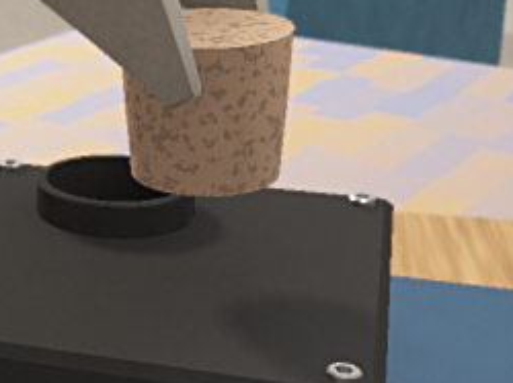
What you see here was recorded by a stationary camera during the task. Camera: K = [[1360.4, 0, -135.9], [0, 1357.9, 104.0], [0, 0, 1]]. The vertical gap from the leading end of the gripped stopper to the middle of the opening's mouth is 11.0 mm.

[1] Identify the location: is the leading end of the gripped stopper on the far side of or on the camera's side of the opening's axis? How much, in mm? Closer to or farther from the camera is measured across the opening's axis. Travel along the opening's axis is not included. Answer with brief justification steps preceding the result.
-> Leading end at [204, 171], opening at [115, 178]
Gap along the axis ≈ 11.0 mm
Pushed straight in, it lands at [201, 235]
Its miss has a component of 52.5 px towards the camera
Scale that way ≈ 2.0 px/mm
Offset = 52.5 / 2.0 = 26.2 mm
Final answer: Camera's side, 26.2 mm
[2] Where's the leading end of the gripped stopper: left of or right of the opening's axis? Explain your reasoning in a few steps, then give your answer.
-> Leading end at [204, 171], opening at [115, 178]
Gap along the axis ≈ 11.0 mm
Pushed straight in, it lands at [201, 235]
Its miss has a component of 88.0 px right
Scale that way ≈ 5.94 px/mm
Offset = 88.0 / 5.94 = 14.8 mm
Final answer: Right
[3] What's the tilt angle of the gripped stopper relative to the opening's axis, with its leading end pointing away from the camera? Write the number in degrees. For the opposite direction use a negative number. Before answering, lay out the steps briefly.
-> Leading end at [204, 171]
20 mm back along its center line: [204, 50]
If it were straight, that would be at [210, 50]
The difference has a component of 0.4 px towards the camera
At about 1.53 px/mm, that's 0.4 / 1.53 = 0.3 mm
Its top leans asin(0.3 / 20) = 1° that way, so its leading end points away from the camera
Final answer: +1
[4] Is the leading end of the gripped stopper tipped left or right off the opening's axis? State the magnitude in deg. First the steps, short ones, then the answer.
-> Leading end at [204, 171]
20 mm back along its center line: [204, 50]
If it were straight, that would be at [210, 50]
The difference has a component of 5.6 px left
At about 6.61 px/mm, that's 5.6 / 6.61 = 0.8 mm
Its top leans asin(0.8 / 20) = 2° that way, so its leading end points right
Final answer: Right, 2°
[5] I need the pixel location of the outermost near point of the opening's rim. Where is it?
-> [112, 201]
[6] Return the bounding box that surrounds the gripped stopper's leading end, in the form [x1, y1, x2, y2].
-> [131, 148, 279, 196]
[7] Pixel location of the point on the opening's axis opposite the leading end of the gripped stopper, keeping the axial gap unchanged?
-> [117, 120]
